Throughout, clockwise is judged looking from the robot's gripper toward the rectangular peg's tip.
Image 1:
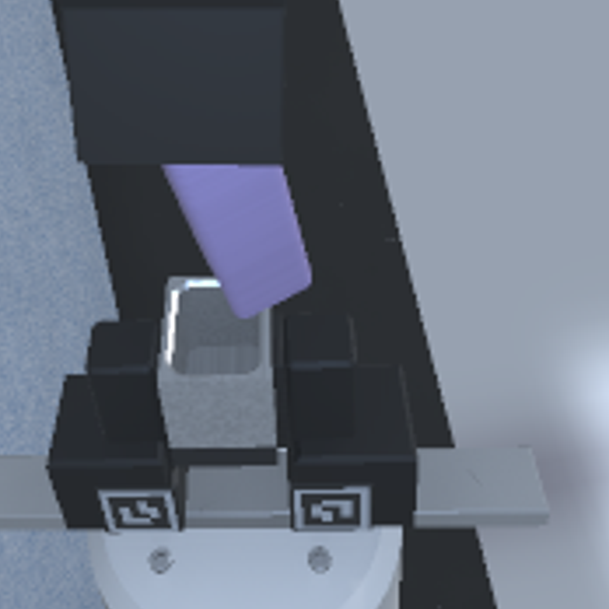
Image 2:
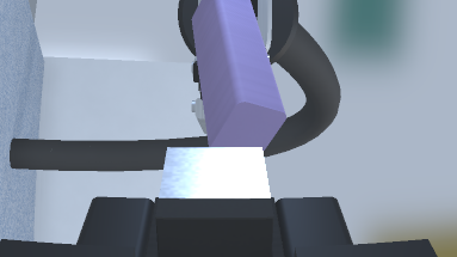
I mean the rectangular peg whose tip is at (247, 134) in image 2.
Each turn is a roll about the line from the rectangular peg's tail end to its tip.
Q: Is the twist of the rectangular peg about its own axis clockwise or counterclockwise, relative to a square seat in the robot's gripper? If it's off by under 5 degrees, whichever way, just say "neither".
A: counterclockwise
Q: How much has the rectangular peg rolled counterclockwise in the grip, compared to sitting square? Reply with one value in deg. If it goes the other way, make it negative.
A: 21
